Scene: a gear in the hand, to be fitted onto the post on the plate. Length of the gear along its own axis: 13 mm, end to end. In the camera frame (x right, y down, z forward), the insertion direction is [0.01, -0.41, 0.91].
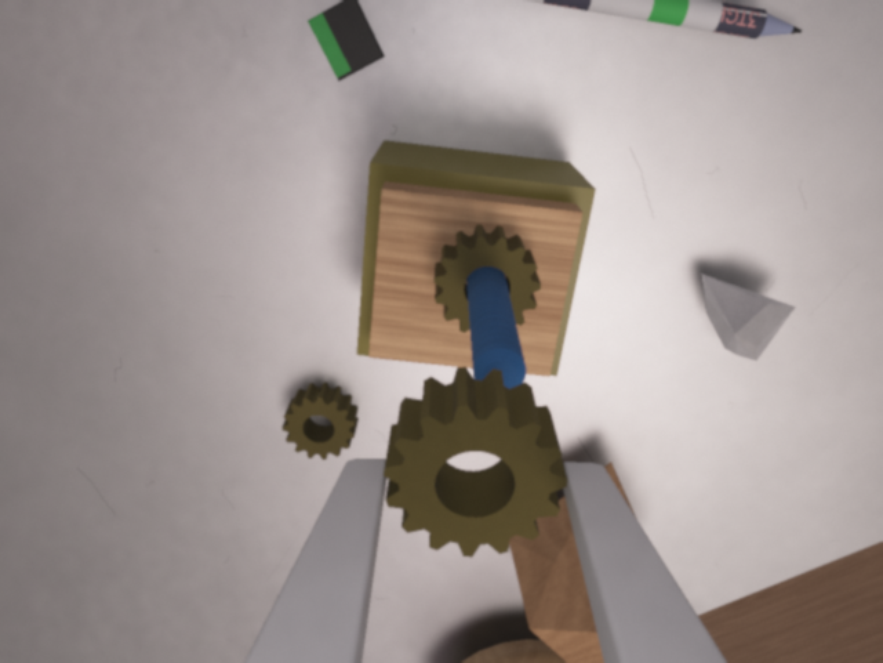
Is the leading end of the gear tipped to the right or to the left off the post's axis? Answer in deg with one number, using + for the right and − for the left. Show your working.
Leading end at (472, 440)
10 mm back along its center line: (474, 473)
If it were straight, that would be at (474, 473)
The difference has a component of 0.1 px to the left
At about 5.88 px/mm, that's 0.1 / 5.88 = 0.0 mm
Its back end leans asin(0.0 / 10) = 0° that way
So: 0
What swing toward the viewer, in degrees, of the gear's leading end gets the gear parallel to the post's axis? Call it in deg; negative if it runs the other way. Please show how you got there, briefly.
If it were straight, the gear would be seen about 33° from end-on
It's seen about 33° from end-on
Its back end leans 33 - 33 = 0°
So: 0
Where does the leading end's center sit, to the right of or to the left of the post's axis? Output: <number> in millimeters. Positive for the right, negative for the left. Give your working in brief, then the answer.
Leading end at (472, 440), post at (500, 376)
Gap along the axis ≈ 20.7 mm
Pushed straight on, it lands at (469, 386)
Its miss has a component of 31.7 px to the left
Scale that way ≈ 4.74 px/mm
Offset = 31.7 / 4.74 = 6.7 mm
So: -6.7
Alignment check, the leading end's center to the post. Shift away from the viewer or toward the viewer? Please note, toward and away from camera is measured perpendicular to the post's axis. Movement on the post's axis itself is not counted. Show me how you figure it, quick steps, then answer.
Leading end at (472, 440), post at (500, 376)
Gap along the axis ≈ 20.7 mm
Pushed straight on, it lands at (469, 386)
Its miss has a component of 6.9 px away from the viewer
Scale that way ≈ 4.18 px/mm
Offset = 6.9 / 4.18 = 1.7 mm
So: toward
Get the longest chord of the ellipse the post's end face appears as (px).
35
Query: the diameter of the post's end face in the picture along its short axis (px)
31
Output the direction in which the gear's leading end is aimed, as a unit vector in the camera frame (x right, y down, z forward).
[0.01, -0.40, 0.91]
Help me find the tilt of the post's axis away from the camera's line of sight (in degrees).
28
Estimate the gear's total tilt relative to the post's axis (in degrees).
0
